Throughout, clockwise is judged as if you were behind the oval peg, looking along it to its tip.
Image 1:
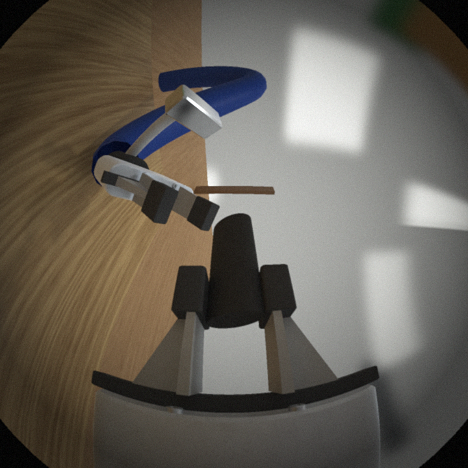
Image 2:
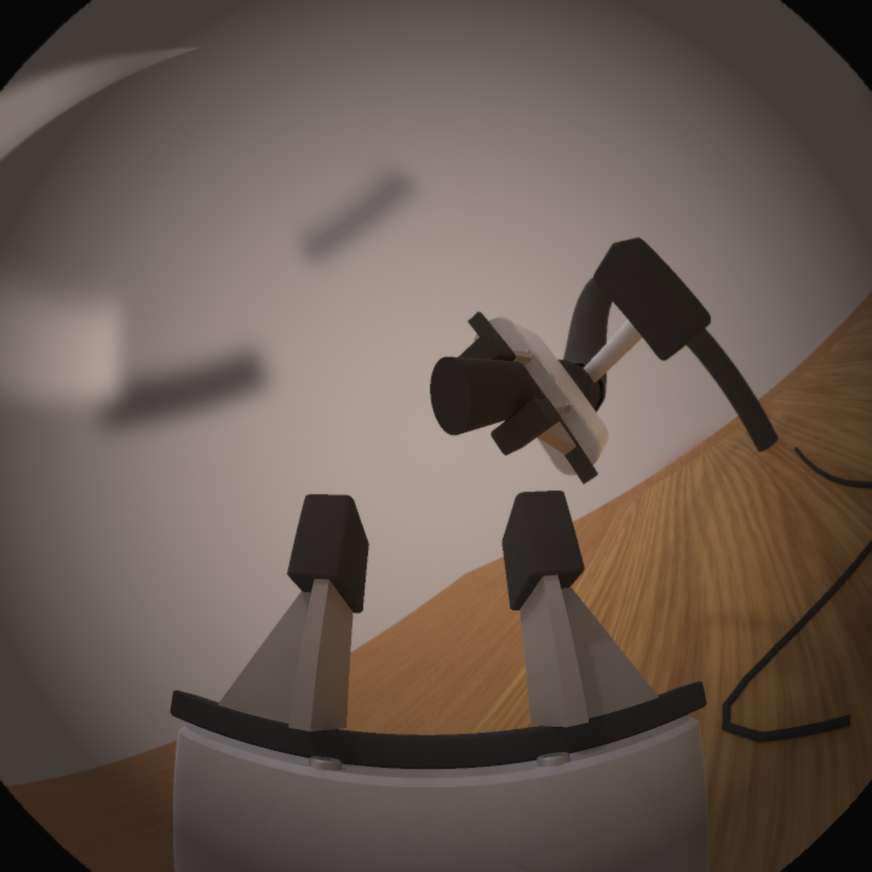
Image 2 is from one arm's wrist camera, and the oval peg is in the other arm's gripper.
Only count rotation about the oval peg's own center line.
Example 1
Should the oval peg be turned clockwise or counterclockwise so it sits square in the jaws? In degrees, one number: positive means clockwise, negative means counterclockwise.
31
